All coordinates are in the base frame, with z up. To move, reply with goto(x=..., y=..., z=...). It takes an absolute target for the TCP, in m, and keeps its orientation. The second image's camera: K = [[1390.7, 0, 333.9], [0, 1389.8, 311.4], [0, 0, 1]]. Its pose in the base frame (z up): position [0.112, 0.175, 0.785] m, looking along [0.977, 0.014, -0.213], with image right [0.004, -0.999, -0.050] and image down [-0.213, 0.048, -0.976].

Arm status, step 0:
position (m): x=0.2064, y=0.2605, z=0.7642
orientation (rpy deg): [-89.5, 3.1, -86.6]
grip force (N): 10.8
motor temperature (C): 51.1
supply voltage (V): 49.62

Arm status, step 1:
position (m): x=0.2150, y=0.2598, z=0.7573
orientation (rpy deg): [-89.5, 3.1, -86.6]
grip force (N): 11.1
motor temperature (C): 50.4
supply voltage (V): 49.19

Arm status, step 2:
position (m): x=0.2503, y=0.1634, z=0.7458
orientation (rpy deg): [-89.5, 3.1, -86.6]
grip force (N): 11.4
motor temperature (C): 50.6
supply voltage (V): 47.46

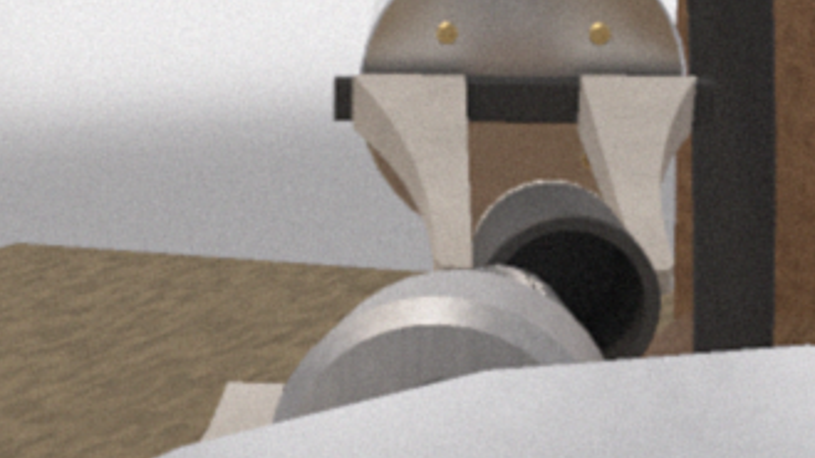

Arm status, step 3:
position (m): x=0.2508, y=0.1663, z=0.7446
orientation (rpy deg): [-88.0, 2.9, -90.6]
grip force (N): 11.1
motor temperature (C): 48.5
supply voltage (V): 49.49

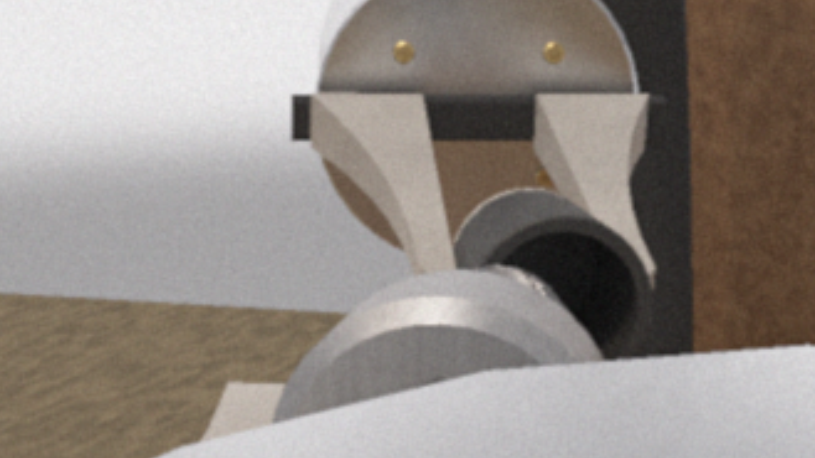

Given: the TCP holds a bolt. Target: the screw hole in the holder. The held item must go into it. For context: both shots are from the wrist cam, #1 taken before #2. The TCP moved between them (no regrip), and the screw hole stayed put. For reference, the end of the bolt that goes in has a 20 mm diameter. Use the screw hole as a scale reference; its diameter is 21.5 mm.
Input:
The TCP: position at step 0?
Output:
x=0.2064, y=0.2605, z=0.7642
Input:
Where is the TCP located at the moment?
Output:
x=0.2508, y=0.1663, z=0.7446
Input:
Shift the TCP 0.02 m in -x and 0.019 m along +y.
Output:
goto(x=0.2308, y=0.1853, z=0.7446)
